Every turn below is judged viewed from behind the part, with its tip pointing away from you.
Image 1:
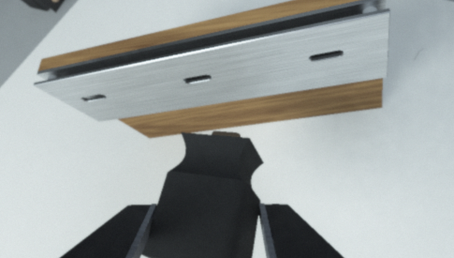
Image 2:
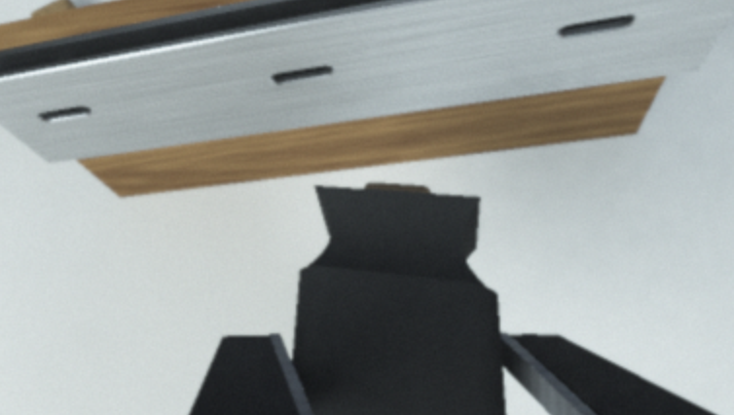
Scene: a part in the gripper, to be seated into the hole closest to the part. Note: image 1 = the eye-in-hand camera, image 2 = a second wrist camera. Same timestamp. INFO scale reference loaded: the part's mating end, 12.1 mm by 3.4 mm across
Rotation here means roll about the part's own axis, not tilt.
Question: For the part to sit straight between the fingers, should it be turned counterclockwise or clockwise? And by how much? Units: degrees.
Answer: clockwise, 17°

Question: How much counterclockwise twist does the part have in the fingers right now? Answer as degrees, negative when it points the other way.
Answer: +17
